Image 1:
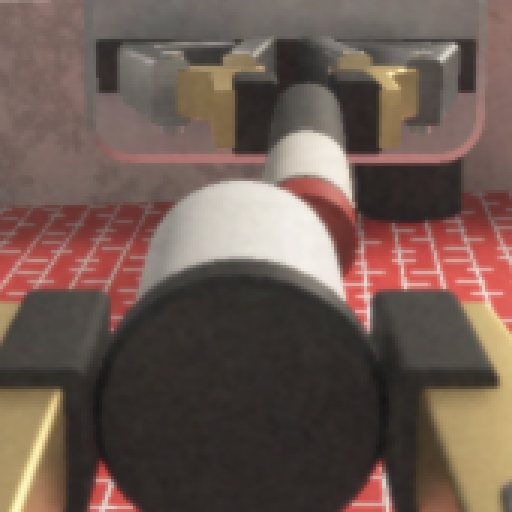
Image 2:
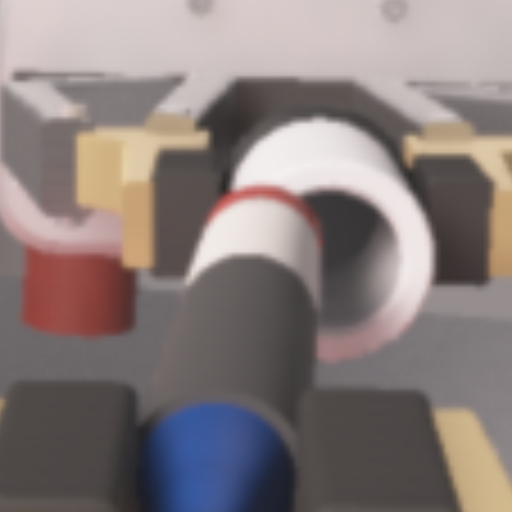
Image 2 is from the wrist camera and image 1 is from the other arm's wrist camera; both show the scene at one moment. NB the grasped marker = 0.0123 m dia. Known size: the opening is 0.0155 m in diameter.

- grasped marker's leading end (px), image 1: (305, 246)
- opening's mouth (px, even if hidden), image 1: (240, 273)
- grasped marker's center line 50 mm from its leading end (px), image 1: (306, 158)
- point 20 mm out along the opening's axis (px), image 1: (240, 227)
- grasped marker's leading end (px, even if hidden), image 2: (263, 238)
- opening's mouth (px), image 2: (332, 261)
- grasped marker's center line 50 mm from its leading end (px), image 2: (242, 348)
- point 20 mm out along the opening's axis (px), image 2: (342, 300)
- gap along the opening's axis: 1.7 mm
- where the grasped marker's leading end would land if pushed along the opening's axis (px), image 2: (263, 235)
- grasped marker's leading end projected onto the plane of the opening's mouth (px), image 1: (306, 250)
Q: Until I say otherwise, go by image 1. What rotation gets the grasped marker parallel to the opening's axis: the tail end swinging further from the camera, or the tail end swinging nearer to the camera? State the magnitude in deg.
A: 0°
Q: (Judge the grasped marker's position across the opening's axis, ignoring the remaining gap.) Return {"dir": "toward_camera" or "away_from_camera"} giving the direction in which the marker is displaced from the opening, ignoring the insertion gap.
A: {"dir": "toward_camera"}
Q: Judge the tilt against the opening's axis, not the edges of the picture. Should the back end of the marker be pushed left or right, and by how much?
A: Left, 3°
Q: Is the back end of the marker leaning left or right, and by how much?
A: Right, 3°
